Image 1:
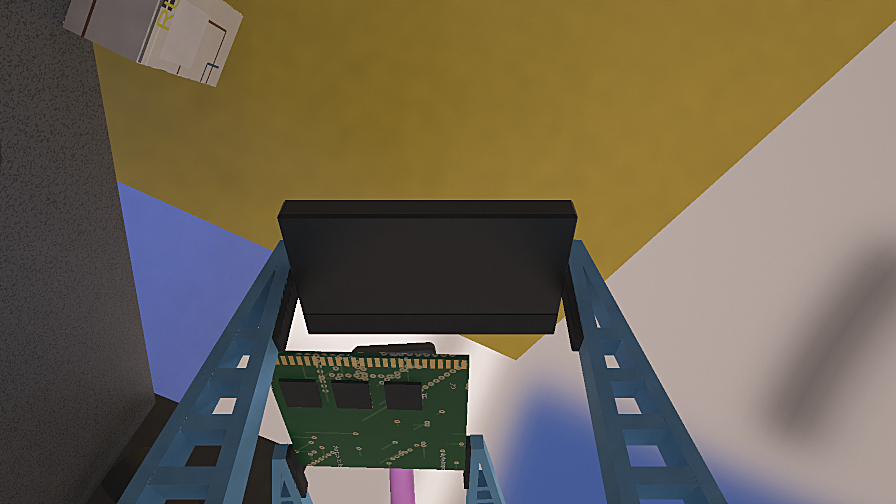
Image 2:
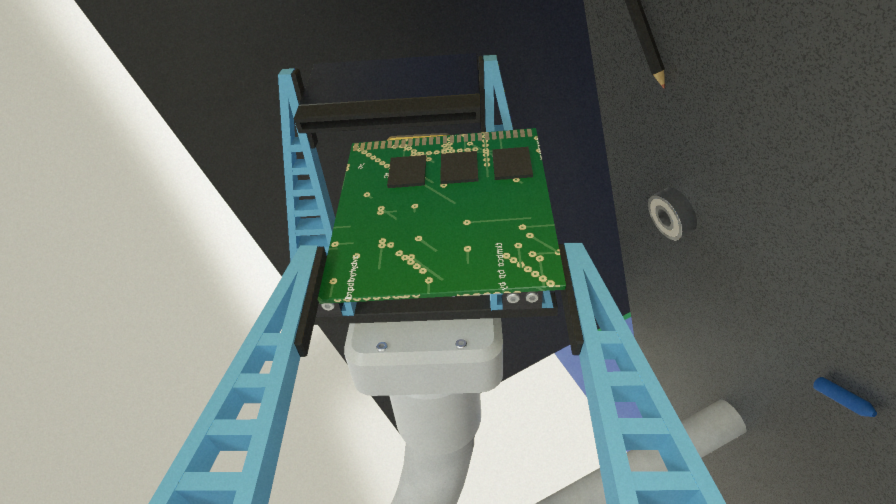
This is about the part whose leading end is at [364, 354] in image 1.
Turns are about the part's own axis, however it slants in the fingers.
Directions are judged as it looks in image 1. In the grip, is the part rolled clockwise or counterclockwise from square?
Clockwise

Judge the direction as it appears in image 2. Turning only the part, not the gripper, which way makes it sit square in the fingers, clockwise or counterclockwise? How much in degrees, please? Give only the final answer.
Clockwise, 5 degrees

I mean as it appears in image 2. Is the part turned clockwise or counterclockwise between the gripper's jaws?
Counterclockwise
